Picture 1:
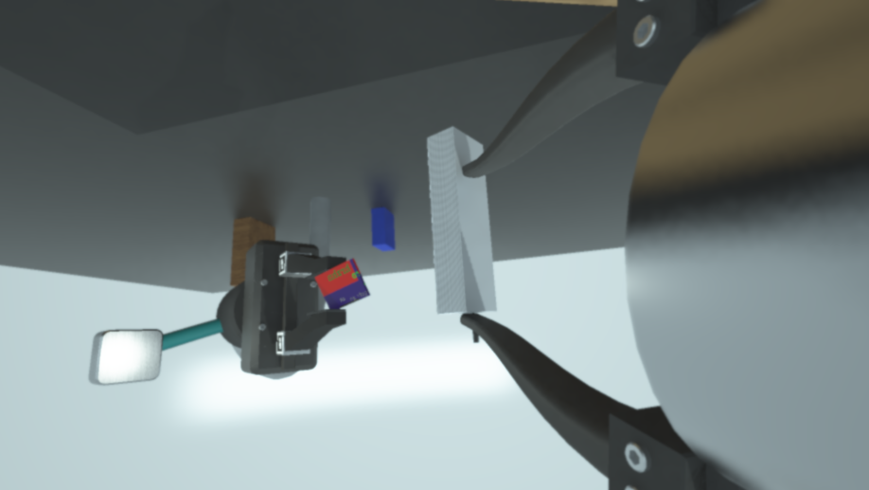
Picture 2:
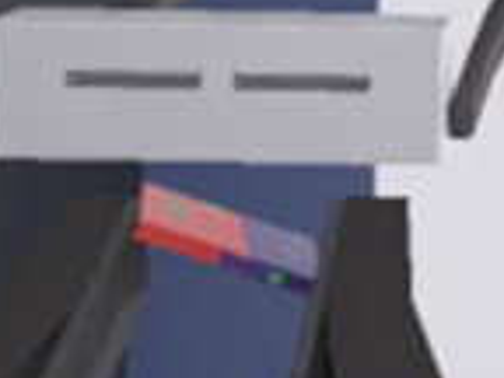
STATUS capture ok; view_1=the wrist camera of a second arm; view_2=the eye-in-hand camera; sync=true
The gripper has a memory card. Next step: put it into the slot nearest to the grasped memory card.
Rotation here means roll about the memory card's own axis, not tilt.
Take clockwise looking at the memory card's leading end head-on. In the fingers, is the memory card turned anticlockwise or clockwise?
anticlockwise
